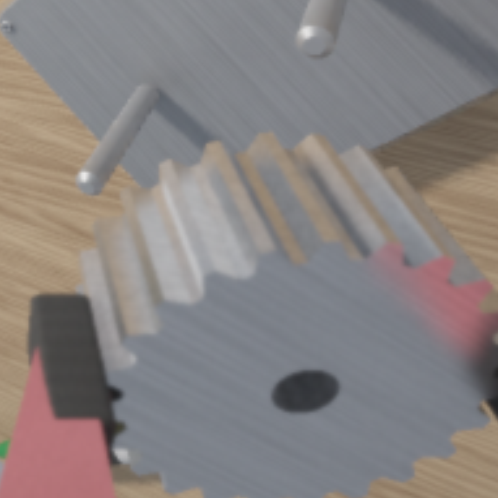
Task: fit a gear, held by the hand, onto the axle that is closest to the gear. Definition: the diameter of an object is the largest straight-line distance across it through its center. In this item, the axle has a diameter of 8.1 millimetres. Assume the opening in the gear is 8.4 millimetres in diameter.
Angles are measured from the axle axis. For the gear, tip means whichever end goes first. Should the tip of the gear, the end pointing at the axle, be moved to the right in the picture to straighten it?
Yes
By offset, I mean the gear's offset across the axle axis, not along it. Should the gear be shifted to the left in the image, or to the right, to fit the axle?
It should be shifted to the left.
